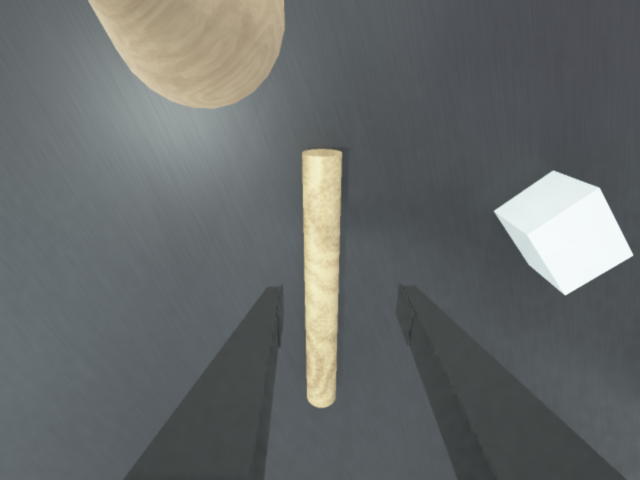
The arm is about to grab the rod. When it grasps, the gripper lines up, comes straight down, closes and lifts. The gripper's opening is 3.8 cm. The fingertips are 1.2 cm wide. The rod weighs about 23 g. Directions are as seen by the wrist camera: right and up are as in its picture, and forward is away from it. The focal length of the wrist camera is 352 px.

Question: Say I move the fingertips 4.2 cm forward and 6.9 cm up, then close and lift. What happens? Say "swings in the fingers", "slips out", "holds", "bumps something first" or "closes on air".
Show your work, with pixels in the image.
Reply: Open fingertips: (293, 132) and (376, 132)
Their height above the table: 0.6 cm
Way in: clear.
Between the pads: nothing. They close 0.2 cm to the side of it.
Answer: closes on air

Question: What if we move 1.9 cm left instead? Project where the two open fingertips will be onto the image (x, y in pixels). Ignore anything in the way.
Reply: (227, 298) and (341, 297)

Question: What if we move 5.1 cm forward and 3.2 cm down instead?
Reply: (294, 348) and (373, 347)

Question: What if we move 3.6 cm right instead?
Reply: (392, 300) and (505, 298)

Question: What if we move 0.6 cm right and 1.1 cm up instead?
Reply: (301, 265) and (414, 264)

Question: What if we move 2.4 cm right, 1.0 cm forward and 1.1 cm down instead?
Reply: (352, 327) and (456, 325)

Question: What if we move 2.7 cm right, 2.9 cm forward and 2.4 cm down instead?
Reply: (355, 345) and (446, 343)

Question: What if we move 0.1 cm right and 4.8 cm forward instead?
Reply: (295, 282) and (376, 281)

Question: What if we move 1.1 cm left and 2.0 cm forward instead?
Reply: (261, 291) and (358, 290)
